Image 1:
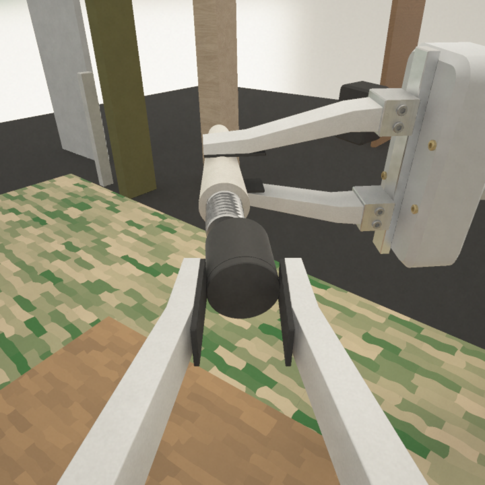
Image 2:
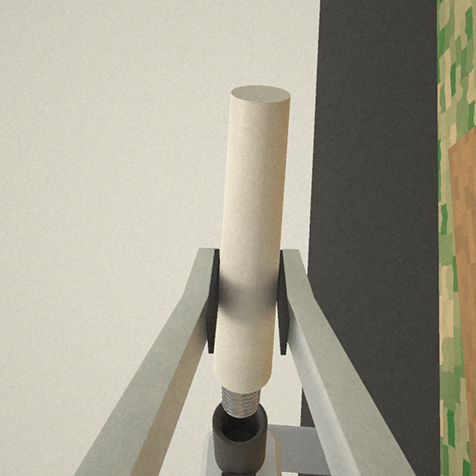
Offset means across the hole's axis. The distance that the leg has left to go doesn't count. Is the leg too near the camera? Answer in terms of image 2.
No
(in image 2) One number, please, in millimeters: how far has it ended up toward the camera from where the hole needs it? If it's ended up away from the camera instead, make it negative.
-3.4 mm
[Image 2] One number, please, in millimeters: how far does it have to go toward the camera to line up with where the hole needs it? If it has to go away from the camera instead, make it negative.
+3.4 mm
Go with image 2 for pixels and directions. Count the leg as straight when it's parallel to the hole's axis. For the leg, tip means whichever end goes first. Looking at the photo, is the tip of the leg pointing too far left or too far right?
It's pointing too far left.
